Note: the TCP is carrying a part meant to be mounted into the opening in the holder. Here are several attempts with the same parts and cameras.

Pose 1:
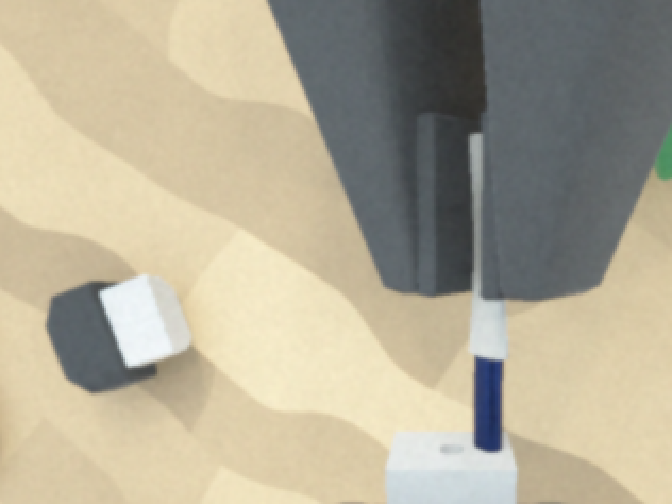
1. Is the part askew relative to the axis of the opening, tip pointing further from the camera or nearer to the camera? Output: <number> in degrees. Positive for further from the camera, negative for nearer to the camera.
0.7

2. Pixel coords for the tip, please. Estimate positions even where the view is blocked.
(487, 448)

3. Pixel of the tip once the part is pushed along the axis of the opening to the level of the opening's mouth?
(487, 449)

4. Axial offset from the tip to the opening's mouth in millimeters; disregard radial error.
0 mm

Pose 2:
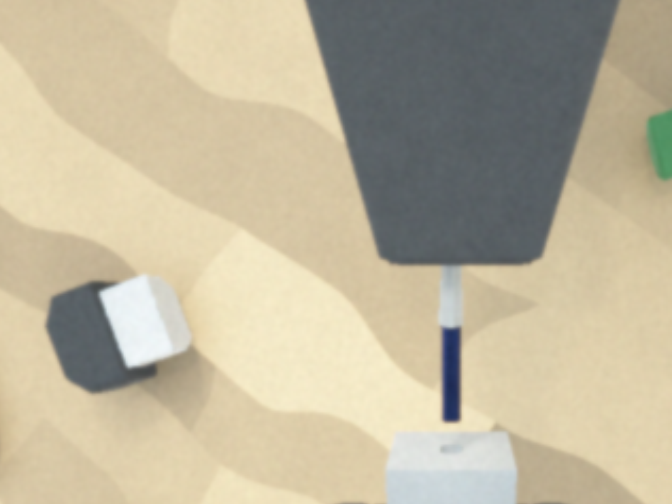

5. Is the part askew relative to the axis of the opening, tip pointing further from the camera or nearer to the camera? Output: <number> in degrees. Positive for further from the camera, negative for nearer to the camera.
0.0

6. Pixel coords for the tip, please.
(451, 419)

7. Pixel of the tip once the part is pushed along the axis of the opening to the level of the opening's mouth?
(451, 449)

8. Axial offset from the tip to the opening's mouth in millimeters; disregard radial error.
4 mm

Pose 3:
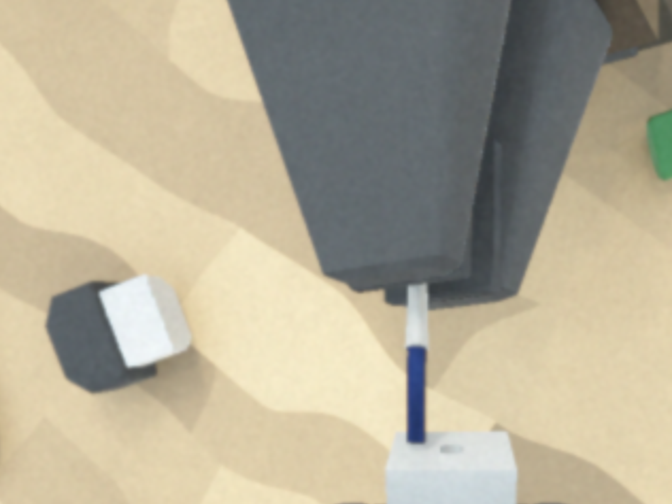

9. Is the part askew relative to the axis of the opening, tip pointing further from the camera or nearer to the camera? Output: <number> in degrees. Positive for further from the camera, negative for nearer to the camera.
-19.4

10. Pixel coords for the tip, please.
(416, 443)

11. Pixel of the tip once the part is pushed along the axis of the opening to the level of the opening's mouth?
(416, 449)

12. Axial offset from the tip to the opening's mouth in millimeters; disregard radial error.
1 mm

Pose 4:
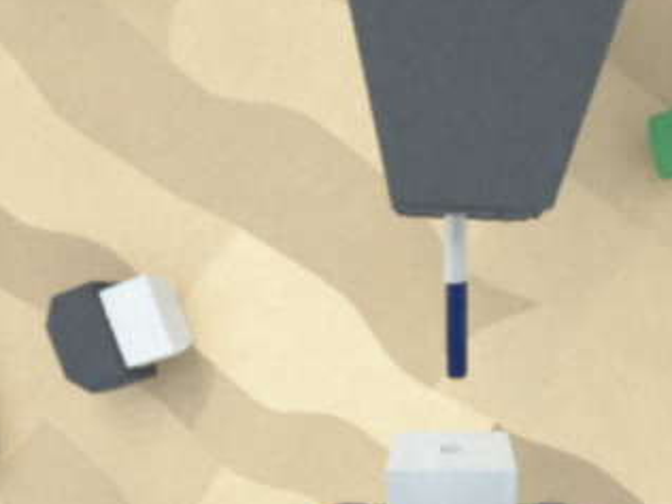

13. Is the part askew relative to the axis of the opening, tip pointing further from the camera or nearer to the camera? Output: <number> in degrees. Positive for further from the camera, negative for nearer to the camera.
1.8

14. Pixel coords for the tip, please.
(457, 375)

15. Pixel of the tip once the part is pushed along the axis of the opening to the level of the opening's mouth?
(457, 443)

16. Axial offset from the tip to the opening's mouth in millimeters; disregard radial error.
9 mm

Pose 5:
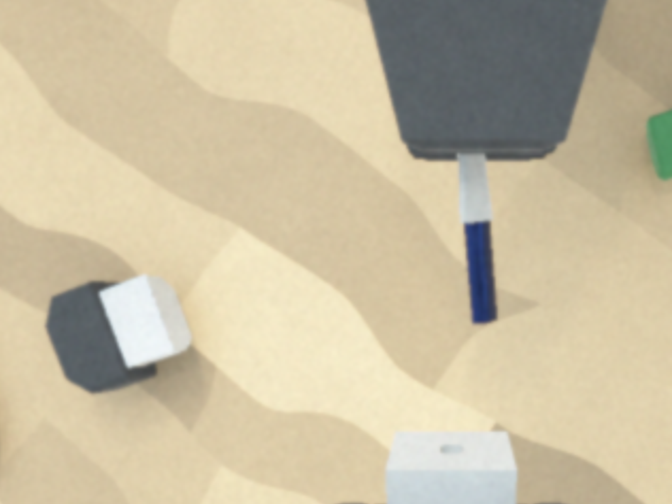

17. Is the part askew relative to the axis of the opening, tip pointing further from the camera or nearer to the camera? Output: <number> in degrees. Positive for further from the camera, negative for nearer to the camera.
0.0

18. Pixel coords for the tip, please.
(485, 321)

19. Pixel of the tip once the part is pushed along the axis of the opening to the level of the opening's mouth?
(483, 444)

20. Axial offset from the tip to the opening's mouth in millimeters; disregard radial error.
16 mm

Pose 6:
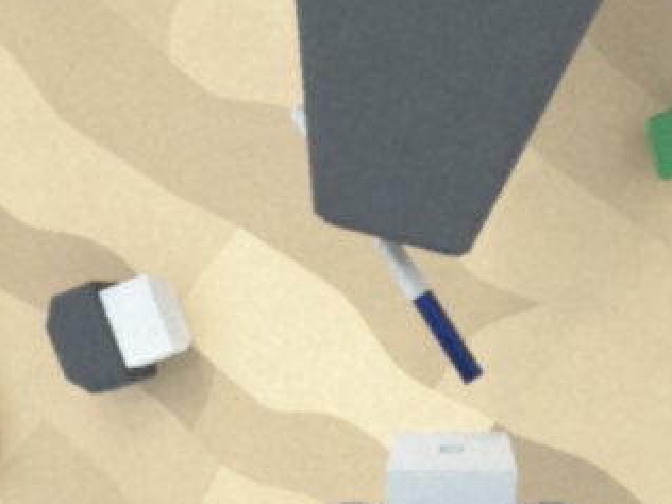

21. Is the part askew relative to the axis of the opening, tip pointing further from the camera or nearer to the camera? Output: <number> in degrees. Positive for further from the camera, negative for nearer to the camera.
-9.3

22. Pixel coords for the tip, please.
(475, 379)

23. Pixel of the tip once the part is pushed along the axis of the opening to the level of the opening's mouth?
(474, 451)

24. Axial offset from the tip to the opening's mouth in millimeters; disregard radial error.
9 mm

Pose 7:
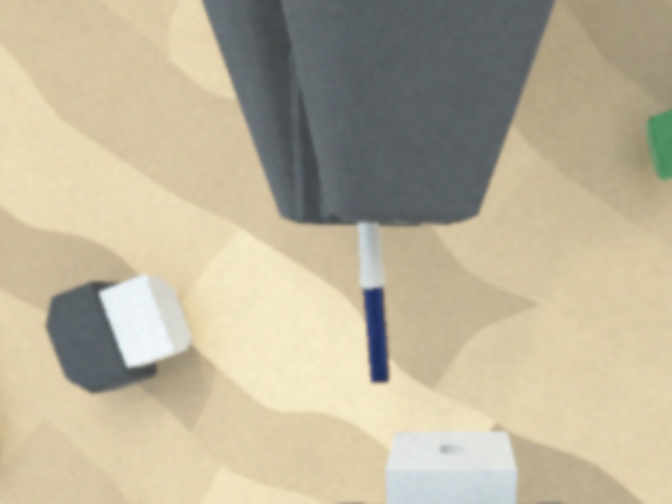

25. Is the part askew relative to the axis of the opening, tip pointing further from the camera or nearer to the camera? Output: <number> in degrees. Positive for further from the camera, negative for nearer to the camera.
-0.6

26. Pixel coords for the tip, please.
(380, 381)

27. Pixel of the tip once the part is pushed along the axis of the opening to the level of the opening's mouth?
(382, 442)

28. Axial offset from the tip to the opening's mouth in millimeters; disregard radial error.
8 mm

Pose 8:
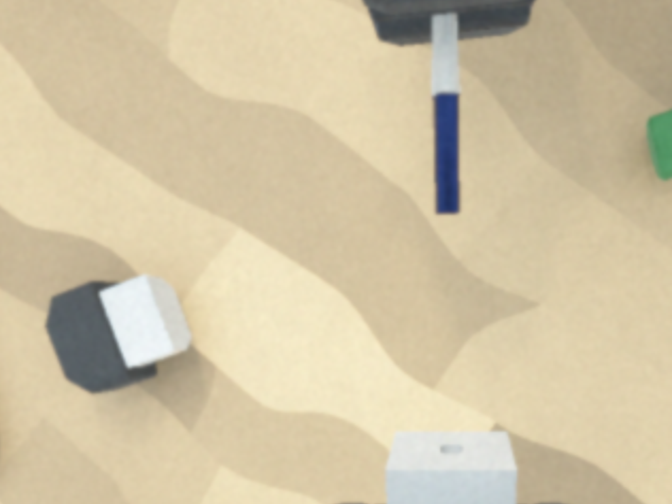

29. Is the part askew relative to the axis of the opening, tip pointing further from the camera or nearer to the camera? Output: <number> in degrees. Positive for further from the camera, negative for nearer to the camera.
-1.5

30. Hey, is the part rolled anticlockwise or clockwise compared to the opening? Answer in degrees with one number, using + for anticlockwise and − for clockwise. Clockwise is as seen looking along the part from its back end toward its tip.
8.6

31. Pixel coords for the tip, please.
(447, 214)

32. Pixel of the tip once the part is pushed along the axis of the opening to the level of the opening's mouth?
(447, 459)

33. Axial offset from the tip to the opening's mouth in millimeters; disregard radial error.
29 mm
